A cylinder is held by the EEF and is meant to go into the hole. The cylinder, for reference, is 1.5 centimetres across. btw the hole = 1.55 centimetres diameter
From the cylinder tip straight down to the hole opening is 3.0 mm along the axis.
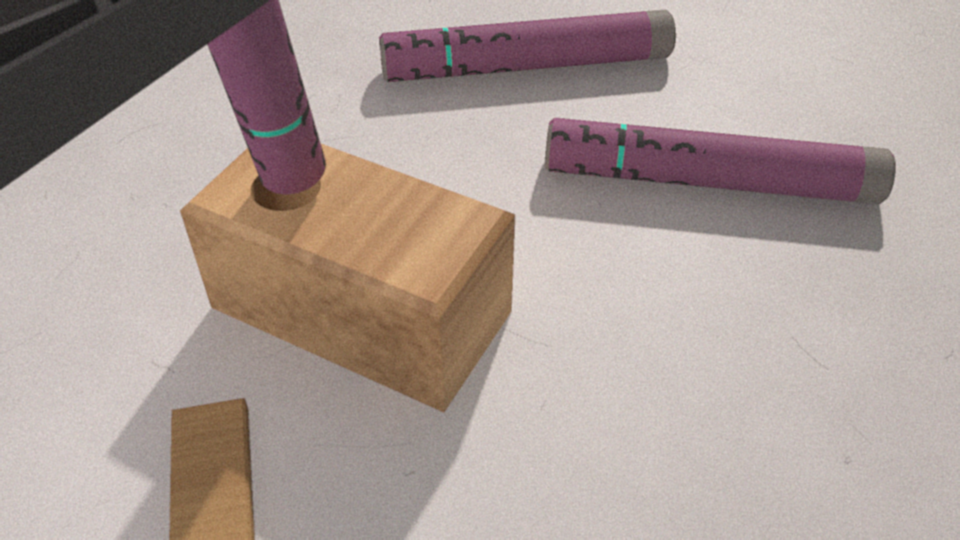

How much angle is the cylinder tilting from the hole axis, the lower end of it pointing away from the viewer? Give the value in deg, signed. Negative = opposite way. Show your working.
If it were straight, the cylinder would be seen about 50° from end-on
It's seen about 42° from end-on
Its tail end leans 50 - 42 = 8° toward the viewer, so its lower end points away from the viewer
=> +8
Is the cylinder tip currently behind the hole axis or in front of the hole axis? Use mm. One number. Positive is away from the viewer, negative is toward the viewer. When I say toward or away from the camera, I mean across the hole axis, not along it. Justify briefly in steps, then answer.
Lower end at (293, 171), hole at (285, 186)
Gap along the axis ≈ 3.0 mm
Pushed straight in, it lands at (295, 181)
Its miss has a component of 3.8 px away from the viewer
Scale that way ≈ 2.99 px/mm
Offset = 3.8 / 2.99 = 1.3 mm
=> +1.3
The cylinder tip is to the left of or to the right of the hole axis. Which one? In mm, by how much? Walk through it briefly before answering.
Lower end at (293, 171), hole at (285, 186)
Gap along the axis ≈ 3.0 mm
Pushed straight in, it lands at (295, 181)
Its miss has a component of 10.7 px to the right
Scale that way ≈ 4.59 px/mm
Offset = 10.7 / 4.59 = 2.3 mm
=> Right, 2.3 mm
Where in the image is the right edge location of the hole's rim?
(320, 180)
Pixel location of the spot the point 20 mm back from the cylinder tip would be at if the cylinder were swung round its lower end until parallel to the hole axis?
(279, 97)
